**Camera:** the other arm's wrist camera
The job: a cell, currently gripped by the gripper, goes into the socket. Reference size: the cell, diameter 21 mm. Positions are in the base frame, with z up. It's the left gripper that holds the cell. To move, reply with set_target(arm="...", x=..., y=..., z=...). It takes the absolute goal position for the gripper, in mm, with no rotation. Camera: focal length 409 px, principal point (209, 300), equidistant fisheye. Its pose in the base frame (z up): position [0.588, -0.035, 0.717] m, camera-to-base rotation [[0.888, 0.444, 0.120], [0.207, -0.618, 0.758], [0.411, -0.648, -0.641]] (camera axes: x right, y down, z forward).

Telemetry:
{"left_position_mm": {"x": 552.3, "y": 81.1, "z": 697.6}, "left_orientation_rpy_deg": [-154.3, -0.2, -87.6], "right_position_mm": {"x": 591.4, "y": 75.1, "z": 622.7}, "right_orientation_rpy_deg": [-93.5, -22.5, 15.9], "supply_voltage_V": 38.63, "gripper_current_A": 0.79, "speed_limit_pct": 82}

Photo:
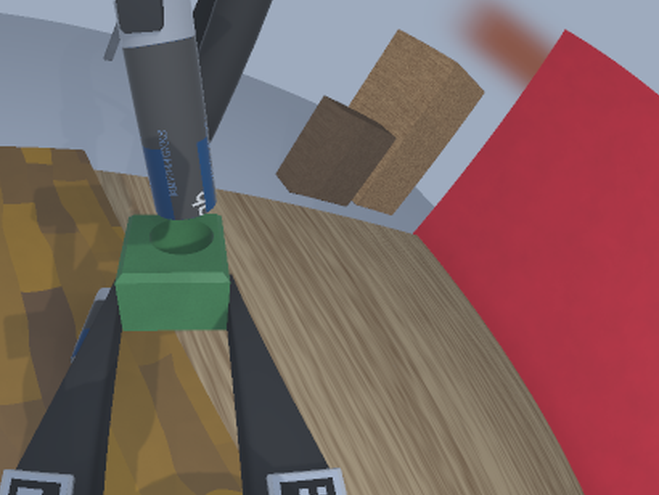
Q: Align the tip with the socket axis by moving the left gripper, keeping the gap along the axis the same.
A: set_target(arm="left", x=552.4, y=74.8, z=697.3)
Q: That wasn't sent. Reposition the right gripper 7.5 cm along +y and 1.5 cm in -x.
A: set_target(arm="right", x=576.4, y=150.1, z=622.7)
